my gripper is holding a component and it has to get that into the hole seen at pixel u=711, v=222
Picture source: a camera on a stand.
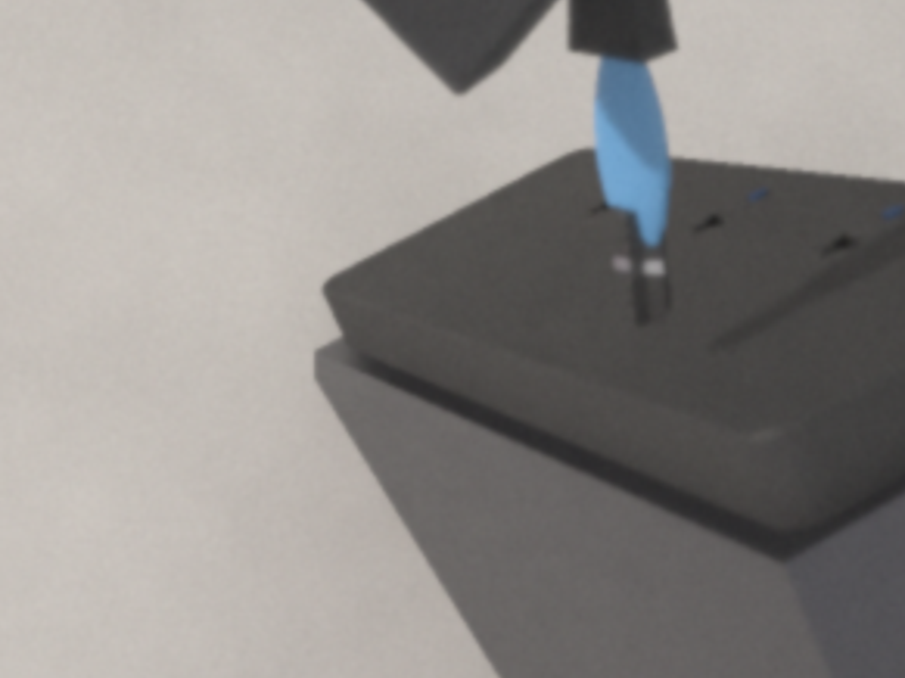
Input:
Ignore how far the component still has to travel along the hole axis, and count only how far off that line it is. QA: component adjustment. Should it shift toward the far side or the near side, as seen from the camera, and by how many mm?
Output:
Far side, 43 mm
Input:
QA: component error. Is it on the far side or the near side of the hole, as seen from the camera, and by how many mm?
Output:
Near side, 43 mm
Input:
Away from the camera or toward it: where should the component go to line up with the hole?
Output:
Away from it
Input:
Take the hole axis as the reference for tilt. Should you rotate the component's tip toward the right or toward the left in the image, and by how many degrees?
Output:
Toward the right, 16°
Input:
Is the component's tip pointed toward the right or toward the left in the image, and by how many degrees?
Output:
Toward the left, 16°
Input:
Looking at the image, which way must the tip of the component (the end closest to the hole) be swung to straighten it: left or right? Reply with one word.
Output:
right
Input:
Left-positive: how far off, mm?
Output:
9 mm
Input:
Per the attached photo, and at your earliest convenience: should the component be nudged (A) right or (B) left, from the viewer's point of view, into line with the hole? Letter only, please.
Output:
A
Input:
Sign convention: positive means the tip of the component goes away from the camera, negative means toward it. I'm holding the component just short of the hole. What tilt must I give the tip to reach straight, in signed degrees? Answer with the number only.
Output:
-8
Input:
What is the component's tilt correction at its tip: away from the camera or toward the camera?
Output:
The tip needs 8° toward the camera.
